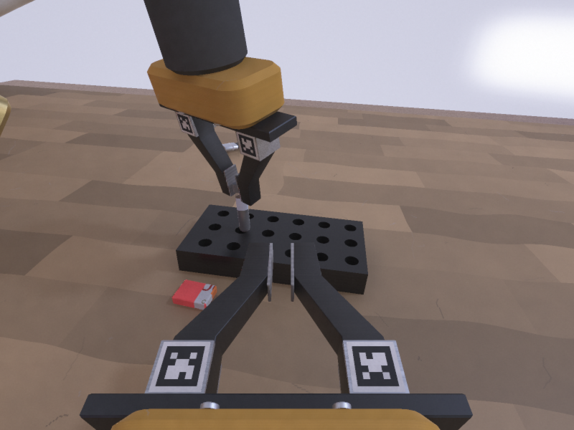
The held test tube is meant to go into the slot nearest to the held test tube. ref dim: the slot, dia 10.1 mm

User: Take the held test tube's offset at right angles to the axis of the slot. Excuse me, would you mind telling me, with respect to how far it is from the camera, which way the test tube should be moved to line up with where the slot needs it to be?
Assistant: Farther from the camera

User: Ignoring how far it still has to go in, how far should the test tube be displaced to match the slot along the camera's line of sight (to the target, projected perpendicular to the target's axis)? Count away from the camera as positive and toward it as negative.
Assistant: +2.6 mm

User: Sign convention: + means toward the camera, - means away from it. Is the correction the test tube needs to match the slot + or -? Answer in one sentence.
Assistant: The correction is -.

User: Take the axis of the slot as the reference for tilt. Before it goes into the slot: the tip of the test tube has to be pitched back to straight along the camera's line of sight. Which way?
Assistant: Away from the lens

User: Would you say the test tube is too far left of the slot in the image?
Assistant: No

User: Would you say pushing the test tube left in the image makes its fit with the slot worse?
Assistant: No

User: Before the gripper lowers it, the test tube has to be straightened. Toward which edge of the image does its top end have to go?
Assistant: Right
